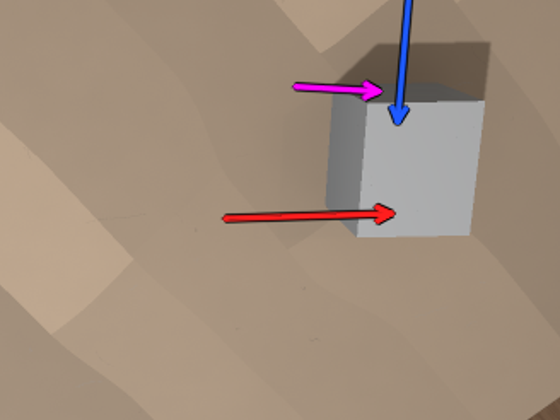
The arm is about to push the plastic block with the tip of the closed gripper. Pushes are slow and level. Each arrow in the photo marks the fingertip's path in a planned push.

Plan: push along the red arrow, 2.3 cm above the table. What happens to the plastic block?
It slides, and turns counterclockwise by about 30° (seen from above).
